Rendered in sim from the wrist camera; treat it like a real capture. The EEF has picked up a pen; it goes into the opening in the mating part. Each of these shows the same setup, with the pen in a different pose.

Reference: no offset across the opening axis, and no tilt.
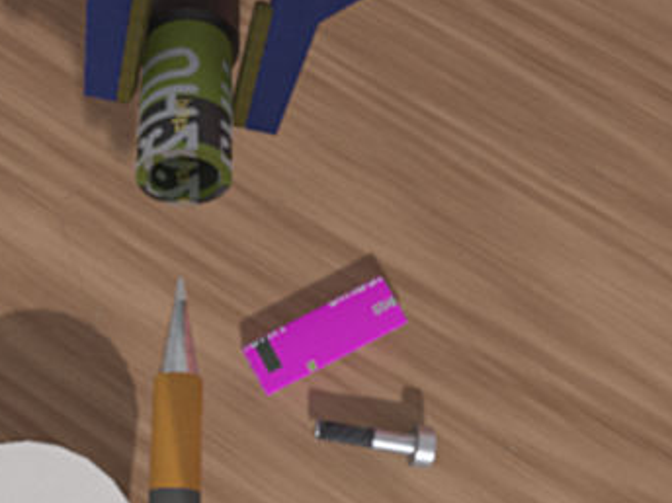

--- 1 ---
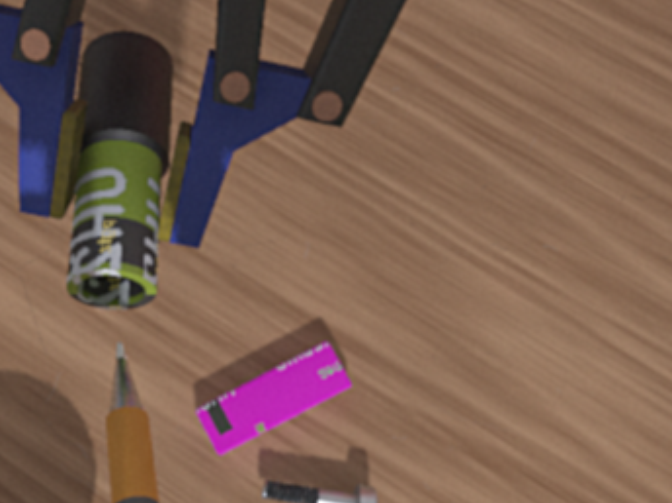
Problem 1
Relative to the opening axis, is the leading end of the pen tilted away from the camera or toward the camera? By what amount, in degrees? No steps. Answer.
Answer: away, 19°
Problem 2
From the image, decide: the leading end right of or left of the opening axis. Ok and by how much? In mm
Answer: right, 2.0 mm
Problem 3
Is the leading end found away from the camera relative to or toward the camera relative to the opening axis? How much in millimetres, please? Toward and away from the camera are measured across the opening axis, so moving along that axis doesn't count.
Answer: away, 5.7 mm
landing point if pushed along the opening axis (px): [121, 305]

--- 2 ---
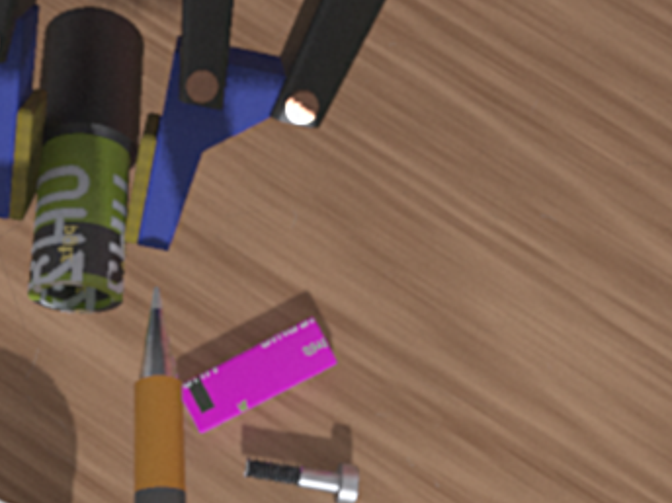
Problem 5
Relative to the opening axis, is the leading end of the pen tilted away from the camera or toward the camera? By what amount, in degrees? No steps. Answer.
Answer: away, 9°
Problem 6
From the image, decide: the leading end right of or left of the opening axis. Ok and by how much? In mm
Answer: right, 13.2 mm
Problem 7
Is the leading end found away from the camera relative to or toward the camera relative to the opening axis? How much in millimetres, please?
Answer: toward, 7.6 mm
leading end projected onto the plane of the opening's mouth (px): [156, 286]

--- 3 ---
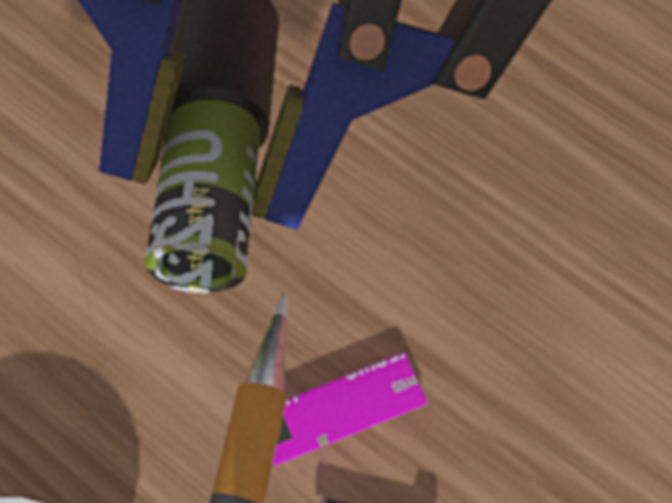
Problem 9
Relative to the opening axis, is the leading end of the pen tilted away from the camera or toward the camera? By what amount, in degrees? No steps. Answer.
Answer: away, 1°
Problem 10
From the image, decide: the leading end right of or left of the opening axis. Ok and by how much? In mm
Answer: right, 14.3 mm
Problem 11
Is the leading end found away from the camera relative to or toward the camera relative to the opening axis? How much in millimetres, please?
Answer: away, 0.9 mm
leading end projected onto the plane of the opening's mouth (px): [286, 280]

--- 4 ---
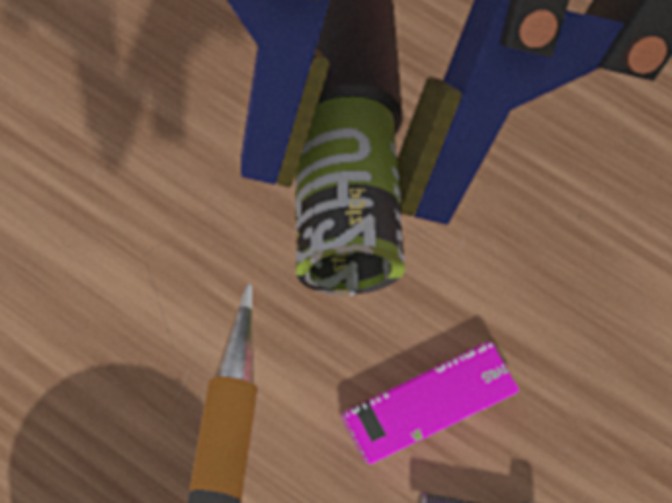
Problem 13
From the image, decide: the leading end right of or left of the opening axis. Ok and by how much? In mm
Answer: left, 15.2 mm
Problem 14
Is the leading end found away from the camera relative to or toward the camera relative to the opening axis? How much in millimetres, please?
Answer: 0.0 mm
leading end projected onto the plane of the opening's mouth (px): [249, 274]

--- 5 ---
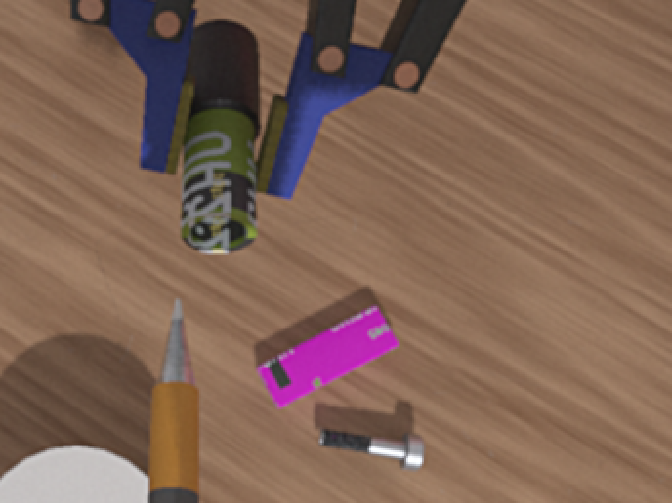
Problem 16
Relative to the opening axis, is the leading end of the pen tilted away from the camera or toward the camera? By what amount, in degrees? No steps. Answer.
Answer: away, 5°
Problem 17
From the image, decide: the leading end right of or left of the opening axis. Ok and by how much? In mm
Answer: left, 7.3 mm
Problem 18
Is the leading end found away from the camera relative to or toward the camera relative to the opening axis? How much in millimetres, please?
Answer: toward, 23.9 mm
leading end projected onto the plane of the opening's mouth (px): [182, 162]

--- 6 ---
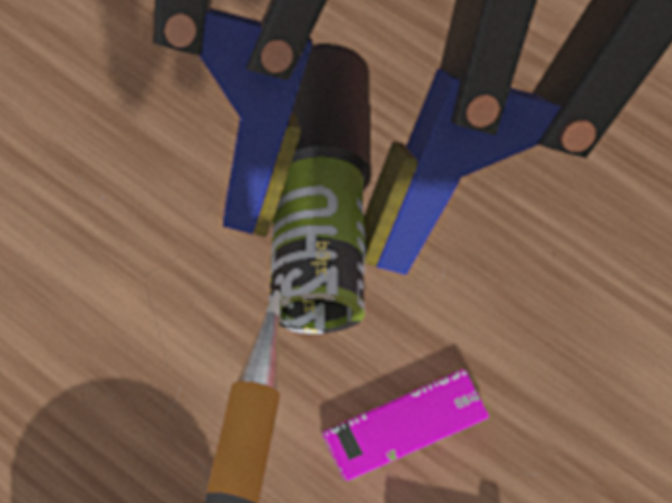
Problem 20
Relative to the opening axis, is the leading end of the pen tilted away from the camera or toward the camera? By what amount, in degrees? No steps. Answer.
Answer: away, 2°
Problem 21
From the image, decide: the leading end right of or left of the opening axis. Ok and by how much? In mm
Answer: left, 6.3 mm
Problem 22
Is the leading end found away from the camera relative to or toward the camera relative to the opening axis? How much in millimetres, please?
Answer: toward, 13.0 mm
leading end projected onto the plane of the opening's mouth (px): [277, 277]

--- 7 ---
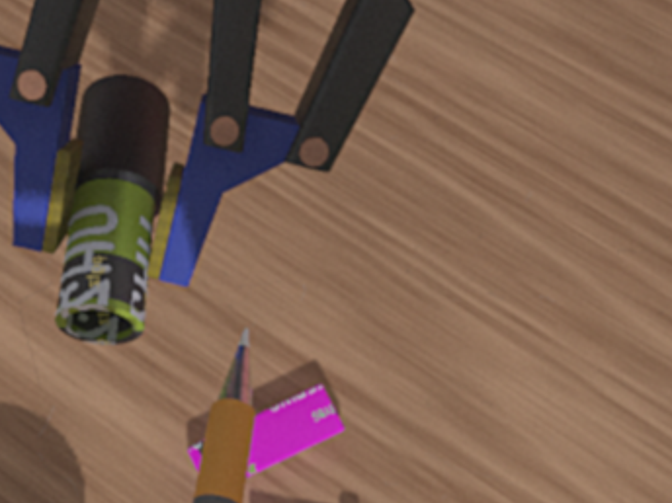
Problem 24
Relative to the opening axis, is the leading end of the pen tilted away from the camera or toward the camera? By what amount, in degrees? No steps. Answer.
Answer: away, 10°
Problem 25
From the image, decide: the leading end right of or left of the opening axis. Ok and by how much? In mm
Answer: right, 26.1 mm
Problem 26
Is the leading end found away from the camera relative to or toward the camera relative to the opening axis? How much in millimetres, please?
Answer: toward, 4.4 mm
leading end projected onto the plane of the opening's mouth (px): [246, 325]
